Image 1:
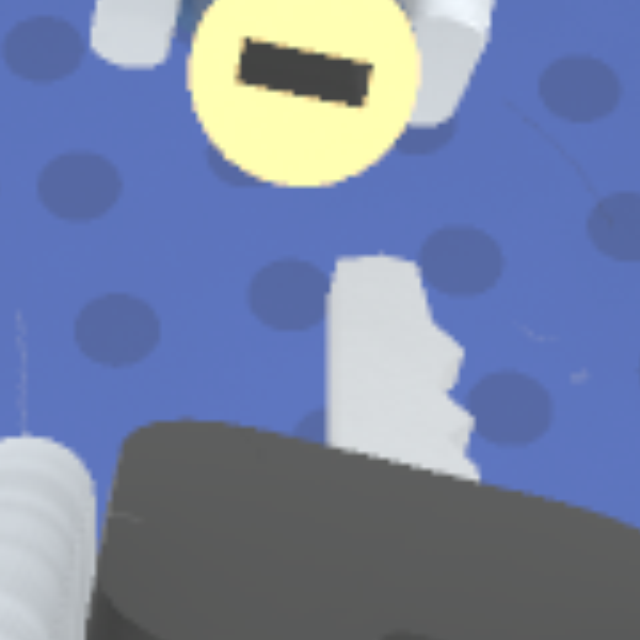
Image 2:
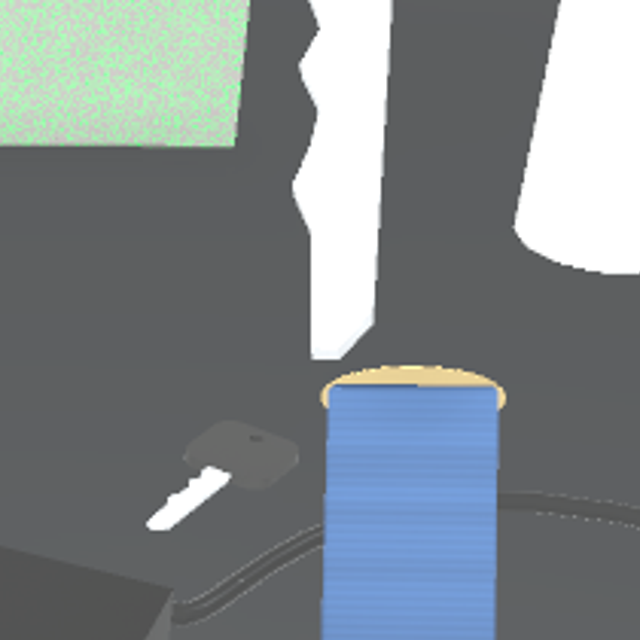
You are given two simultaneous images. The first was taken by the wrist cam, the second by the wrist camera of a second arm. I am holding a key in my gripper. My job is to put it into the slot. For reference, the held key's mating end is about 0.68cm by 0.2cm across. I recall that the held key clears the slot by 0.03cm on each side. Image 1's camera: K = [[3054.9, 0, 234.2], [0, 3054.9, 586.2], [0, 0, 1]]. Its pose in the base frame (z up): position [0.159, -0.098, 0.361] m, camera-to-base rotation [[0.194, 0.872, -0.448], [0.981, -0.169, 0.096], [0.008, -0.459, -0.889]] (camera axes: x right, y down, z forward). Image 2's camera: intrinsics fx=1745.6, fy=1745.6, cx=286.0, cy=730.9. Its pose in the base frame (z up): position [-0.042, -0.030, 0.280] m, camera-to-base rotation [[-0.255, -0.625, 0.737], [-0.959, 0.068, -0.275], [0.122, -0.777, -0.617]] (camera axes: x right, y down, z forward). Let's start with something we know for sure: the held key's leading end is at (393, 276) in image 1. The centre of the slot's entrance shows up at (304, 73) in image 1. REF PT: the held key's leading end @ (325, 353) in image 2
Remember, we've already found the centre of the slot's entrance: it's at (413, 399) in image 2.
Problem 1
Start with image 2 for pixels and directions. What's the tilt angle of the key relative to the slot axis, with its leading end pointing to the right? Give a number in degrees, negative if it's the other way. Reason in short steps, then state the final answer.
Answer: Leading end at (325, 353)
20 mm back along its center line: (340, 112)
If it were straight, that would be at (332, 104)
The difference has a component of 8.2 px to the right
At about 12.98 px/mm, that's 8.2 / 12.98 = 0.6 mm
Its rear end leans asin(0.6 / 20) = 2° that way, so its leading end points to the left
Answer: -2

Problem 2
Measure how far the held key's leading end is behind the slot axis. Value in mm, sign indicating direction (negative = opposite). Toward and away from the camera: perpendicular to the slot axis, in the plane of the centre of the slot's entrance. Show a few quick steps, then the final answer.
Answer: Leading end at (325, 353), slot at (413, 399)
Gap along the axis ≈ 6.5 mm
Pushed straight in, it lands at (322, 437)
Its miss has a component of 40.2 px away from the viewer
Scale that way ≈ 4.49 px/mm
Offset = 40.2 / 4.49 = 9.0 mm
Answer: 9.0

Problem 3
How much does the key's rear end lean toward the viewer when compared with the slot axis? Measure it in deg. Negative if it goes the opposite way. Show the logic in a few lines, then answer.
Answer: Leading end at (325, 353)
20 mm back along its center line: (340, 112)
If it were straight, that would be at (332, 104)
The difference has a component of 8.1 px away from the viewer
At about 6.48 px/mm, that's 8.1 / 6.48 = 1.2 mm
Its rear end leans asin(1.2 / 20) = 3° that way, so its leading end points toward the viewer
Answer: -3

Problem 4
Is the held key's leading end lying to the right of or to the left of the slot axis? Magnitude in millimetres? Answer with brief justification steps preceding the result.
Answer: Leading end at (325, 353), slot at (413, 399)
Gap along the axis ≈ 6.5 mm
Pushed straight in, it lands at (322, 437)
Its miss has a component of 89.1 px to the left
Scale that way ≈ 13.93 px/mm
Offset = 89.1 / 13.93 = 6.4 mm
Answer: Left, 6.4 mm

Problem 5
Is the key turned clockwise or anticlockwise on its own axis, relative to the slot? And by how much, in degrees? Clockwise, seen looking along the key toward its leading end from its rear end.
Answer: Clockwise, 2°
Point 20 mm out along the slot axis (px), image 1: (317, 145)
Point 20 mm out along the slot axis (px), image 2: (418, 128)
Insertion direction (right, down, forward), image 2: [-0.03, 0.99, -0.15]
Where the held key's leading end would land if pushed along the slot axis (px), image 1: (386, 248)

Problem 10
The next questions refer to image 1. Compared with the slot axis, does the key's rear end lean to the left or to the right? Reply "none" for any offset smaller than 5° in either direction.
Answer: none

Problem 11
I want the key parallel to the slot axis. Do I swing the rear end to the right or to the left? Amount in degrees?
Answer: Right, 2°
